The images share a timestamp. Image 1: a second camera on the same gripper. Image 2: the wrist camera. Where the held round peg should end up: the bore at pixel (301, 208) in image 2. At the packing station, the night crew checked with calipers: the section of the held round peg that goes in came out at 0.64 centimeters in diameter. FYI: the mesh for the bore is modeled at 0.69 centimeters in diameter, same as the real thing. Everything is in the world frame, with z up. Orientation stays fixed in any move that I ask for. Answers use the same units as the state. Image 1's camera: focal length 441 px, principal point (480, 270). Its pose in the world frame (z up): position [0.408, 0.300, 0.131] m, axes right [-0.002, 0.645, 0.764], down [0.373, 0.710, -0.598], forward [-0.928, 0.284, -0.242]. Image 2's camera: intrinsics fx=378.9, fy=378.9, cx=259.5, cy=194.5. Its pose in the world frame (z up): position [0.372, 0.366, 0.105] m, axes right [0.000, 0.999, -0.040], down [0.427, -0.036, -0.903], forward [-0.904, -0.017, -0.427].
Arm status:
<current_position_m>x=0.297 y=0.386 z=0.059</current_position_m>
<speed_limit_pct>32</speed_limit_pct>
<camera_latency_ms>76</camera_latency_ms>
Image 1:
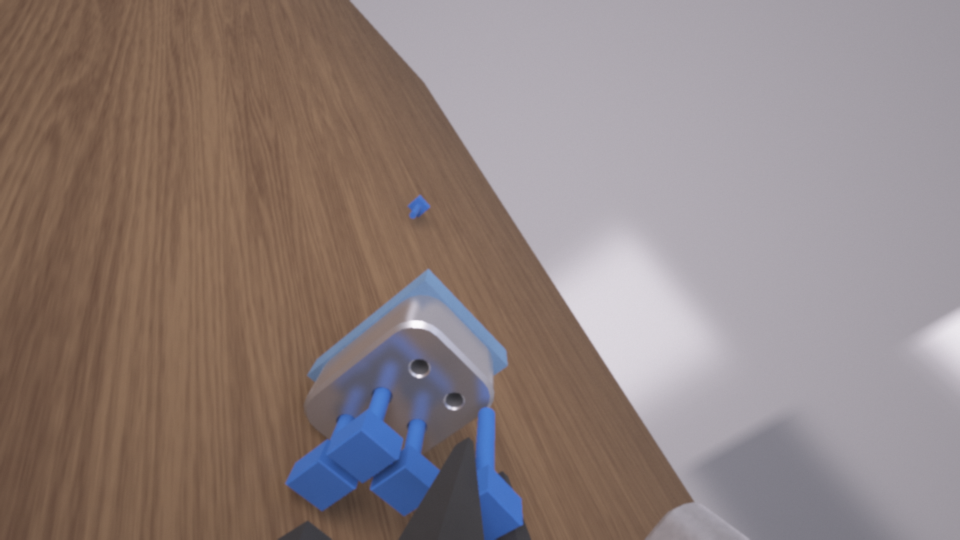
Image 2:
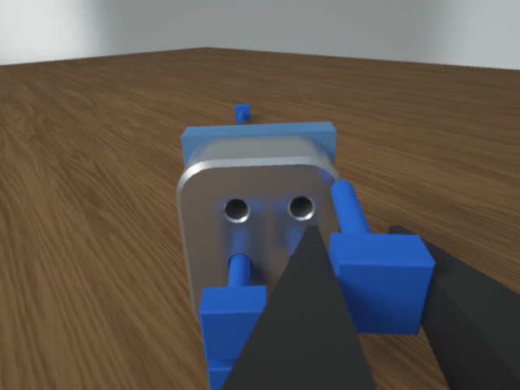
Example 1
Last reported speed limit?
32%
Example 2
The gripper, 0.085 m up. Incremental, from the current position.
x=0.000 y=0.000 z=0.085
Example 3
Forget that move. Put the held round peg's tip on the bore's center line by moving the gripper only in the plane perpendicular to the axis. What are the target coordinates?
x=0.297 y=0.375 z=0.052
